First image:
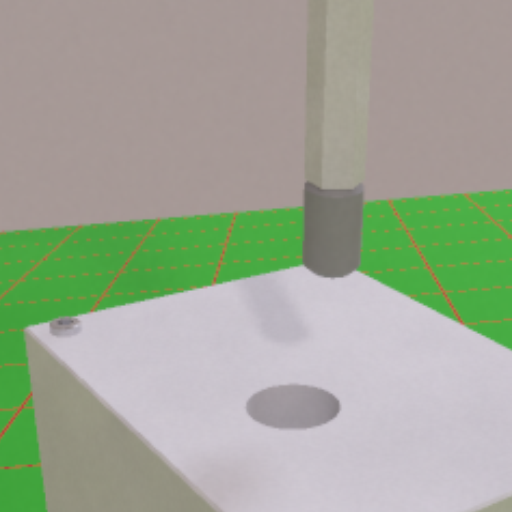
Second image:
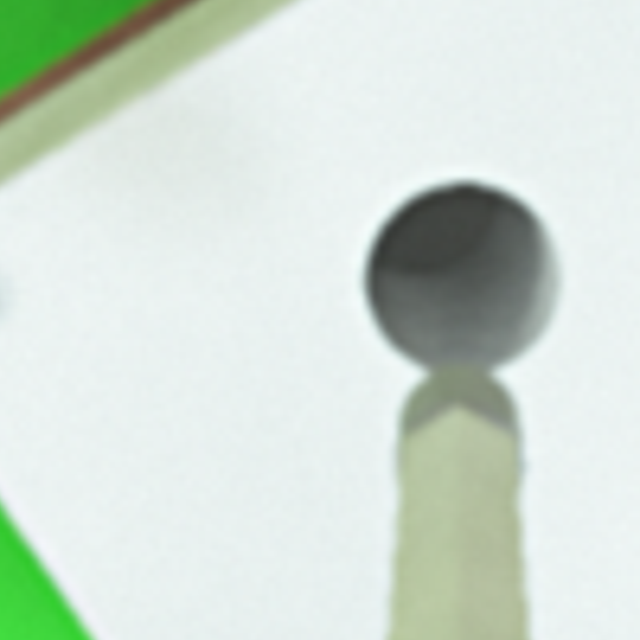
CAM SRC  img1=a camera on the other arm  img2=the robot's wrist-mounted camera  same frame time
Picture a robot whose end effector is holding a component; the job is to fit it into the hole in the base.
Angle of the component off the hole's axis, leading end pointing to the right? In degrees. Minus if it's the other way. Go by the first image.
-1
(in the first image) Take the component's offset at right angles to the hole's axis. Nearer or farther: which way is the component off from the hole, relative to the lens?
Nearer
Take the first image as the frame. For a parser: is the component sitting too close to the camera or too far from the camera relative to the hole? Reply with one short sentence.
It is too close to the camera.
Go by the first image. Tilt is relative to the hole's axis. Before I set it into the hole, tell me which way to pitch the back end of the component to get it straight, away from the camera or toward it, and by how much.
Away from the camera by 5°
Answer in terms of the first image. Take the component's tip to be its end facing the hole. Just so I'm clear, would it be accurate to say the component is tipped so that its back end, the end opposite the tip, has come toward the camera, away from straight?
Yes
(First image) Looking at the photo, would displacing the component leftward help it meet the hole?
Yes
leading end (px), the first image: (331, 268)
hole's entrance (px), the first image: (293, 406)
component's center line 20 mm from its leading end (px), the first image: (336, 132)
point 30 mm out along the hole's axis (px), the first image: (293, 220)
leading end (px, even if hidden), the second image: (459, 422)
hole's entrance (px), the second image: (462, 279)
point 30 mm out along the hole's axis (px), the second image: (504, 361)
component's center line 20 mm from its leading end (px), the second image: (459, 498)
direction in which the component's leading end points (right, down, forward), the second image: [0.00, -0.21, 0.98]
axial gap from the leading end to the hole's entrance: 23.6 mm
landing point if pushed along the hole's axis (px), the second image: (431, 352)
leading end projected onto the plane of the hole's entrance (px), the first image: (328, 412)
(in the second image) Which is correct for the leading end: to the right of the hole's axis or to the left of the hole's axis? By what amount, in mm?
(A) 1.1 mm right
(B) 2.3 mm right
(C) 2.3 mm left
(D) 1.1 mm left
C
